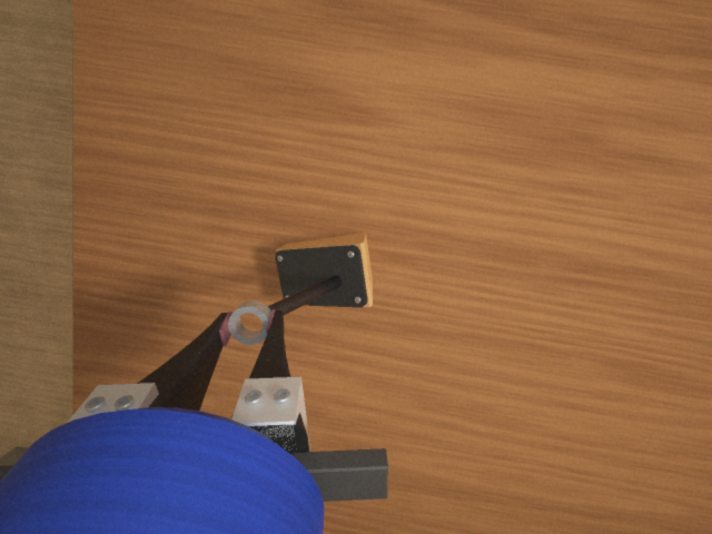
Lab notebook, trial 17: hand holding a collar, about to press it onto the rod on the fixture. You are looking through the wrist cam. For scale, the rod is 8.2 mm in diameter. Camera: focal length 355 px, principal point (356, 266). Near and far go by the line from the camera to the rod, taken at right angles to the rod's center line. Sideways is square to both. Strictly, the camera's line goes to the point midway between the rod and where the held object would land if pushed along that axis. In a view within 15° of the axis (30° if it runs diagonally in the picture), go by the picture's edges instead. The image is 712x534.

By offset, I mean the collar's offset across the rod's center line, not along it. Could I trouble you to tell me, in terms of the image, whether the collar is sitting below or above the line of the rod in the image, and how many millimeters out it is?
Above, 1.2 mm

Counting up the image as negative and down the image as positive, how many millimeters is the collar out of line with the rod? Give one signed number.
-1.2 mm

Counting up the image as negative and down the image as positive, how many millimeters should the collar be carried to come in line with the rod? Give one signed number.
+1.2 mm

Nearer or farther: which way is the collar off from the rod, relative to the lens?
Nearer

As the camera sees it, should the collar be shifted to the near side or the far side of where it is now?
the far side

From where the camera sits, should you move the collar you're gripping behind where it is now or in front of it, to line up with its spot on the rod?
Behind

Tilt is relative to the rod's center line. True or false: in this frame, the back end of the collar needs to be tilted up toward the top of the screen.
True

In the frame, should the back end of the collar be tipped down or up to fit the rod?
up

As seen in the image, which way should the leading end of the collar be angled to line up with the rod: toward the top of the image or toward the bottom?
bottom

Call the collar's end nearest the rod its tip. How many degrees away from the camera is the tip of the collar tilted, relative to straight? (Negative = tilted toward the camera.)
29.6°

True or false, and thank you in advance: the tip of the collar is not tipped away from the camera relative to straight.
False
